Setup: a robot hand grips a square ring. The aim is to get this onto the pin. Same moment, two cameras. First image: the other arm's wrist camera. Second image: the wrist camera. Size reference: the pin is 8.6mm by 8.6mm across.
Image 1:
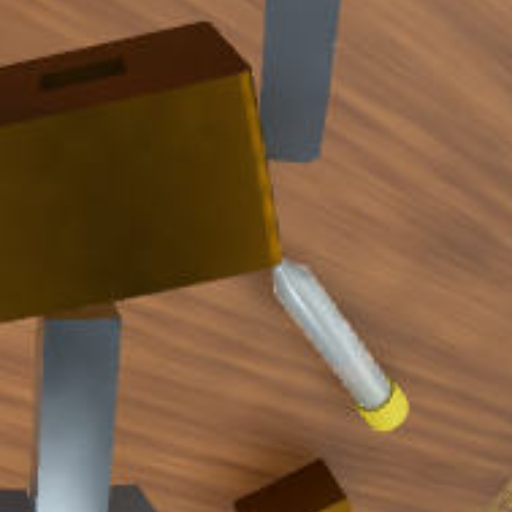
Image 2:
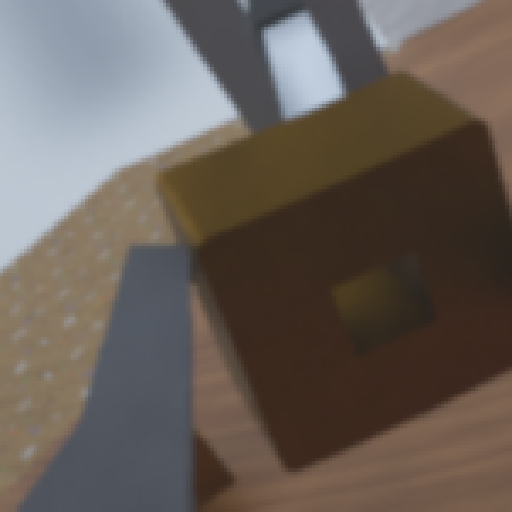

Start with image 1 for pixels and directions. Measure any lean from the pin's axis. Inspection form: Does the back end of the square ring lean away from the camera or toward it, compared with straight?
The back end leans 3.8° toward the camera.

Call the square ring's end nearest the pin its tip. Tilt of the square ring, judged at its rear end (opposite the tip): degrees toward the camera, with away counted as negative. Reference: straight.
3.8°

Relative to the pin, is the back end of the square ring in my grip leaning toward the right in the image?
No

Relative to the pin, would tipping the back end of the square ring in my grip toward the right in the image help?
Yes

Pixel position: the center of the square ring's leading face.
(118, 241)

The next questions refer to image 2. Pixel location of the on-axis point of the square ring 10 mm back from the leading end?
(352, 268)

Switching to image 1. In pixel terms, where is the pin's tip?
(78, 305)

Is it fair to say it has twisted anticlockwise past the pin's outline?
No

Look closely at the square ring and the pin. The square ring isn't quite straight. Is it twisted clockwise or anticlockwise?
clockwise

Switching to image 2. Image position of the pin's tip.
(344, 188)

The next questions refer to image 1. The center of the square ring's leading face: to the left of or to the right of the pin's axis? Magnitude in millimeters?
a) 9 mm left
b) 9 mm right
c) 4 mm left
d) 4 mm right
d

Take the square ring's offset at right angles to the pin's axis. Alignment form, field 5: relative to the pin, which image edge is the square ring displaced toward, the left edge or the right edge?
Right edge

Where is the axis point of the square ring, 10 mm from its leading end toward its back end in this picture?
(100, 159)

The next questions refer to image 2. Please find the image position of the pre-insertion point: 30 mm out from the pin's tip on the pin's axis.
(387, 326)

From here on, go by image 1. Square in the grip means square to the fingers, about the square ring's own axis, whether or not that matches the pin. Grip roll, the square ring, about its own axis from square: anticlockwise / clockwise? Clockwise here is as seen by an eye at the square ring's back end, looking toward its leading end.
Anticlockwise

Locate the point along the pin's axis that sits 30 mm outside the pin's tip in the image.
(86, 44)

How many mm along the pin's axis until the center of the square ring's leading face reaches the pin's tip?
8 mm

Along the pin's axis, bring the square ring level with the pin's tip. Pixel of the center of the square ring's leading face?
(114, 303)

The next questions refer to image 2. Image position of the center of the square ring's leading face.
(321, 235)

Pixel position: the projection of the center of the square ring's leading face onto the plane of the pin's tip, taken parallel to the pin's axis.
(313, 204)
